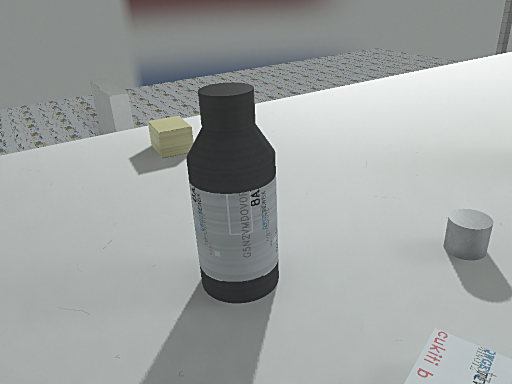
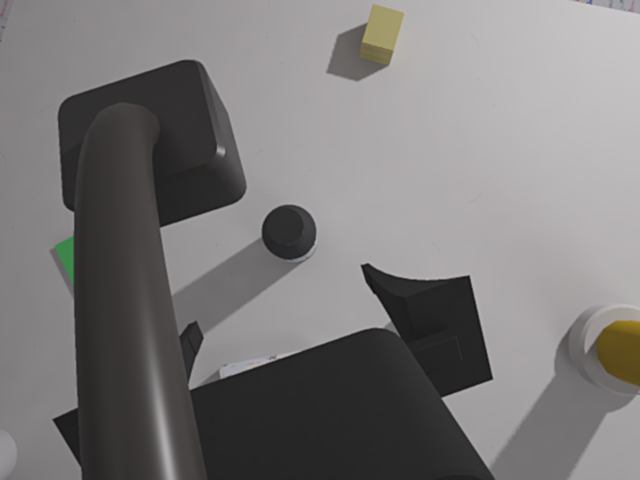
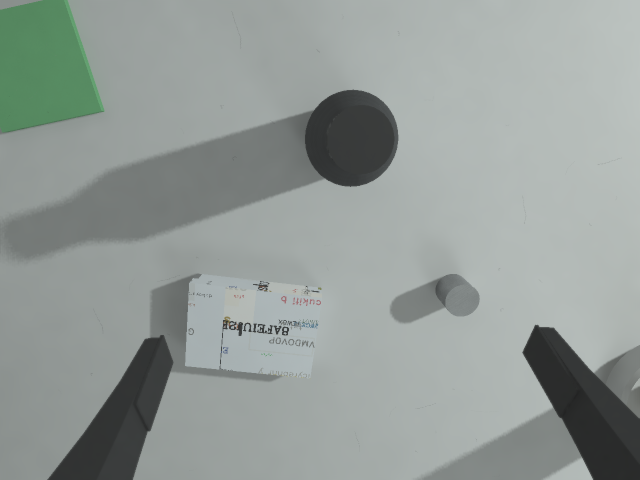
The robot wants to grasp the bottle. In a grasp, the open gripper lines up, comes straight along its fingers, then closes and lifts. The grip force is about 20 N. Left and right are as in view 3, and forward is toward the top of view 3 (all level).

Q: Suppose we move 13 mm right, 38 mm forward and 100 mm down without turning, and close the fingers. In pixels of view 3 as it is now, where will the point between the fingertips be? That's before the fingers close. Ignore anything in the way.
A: (357, 168)

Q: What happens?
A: It slips out of the fingers as they lift.
